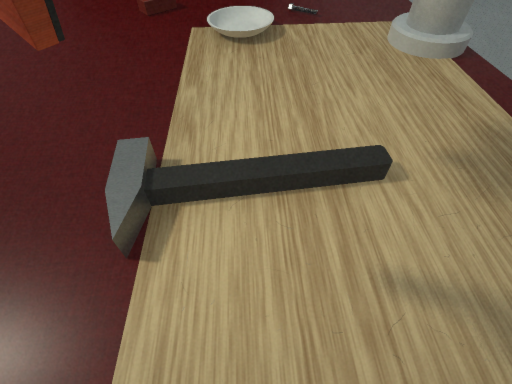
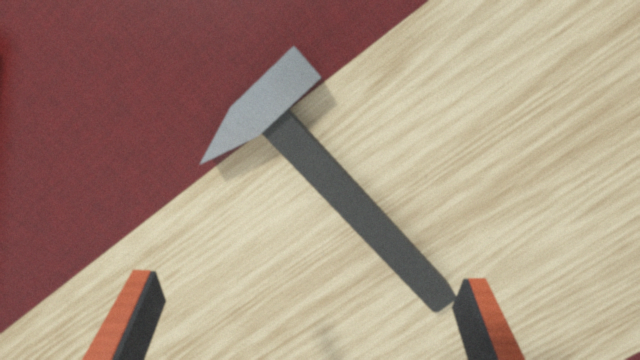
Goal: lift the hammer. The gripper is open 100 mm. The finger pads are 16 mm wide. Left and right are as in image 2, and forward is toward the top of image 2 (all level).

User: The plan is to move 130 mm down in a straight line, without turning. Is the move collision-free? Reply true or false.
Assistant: false
